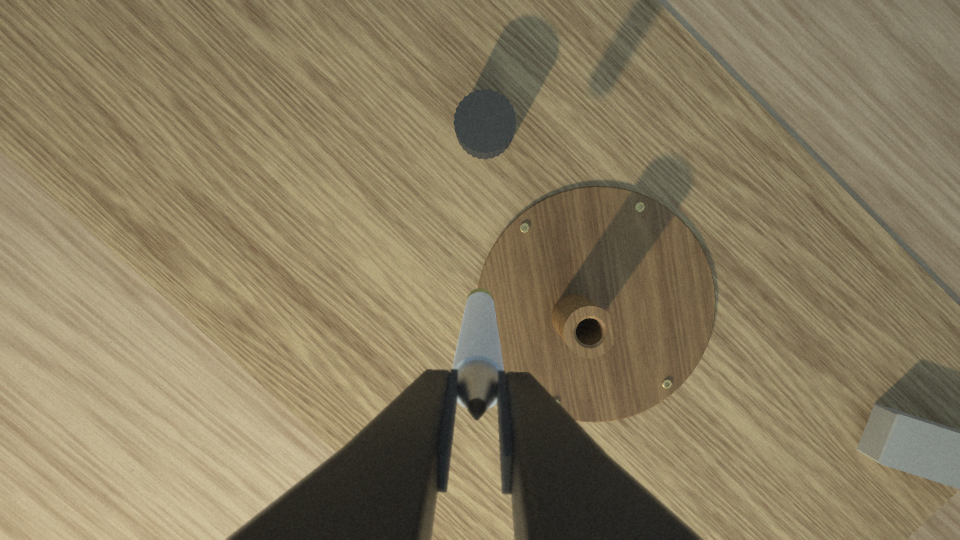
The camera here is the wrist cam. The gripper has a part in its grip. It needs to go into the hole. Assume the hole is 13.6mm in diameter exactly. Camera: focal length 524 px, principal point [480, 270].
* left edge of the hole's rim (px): [576, 332]
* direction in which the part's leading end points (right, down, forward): [0.00, -0.08, 1.00]
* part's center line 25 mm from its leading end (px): [479, 309]
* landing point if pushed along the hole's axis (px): [480, 296]
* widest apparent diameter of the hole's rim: 27 px
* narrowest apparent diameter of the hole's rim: 27 px
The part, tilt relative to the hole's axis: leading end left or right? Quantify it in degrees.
0°
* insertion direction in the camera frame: [0.00, -0.08, 1.00]
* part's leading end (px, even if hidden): [480, 301]
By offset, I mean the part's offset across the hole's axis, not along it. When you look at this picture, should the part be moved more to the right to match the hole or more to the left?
right
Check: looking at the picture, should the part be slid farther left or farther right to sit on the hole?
Farther right
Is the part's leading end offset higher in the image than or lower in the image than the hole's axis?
higher
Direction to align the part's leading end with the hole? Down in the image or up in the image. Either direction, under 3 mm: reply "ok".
down
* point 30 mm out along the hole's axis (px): [604, 346]
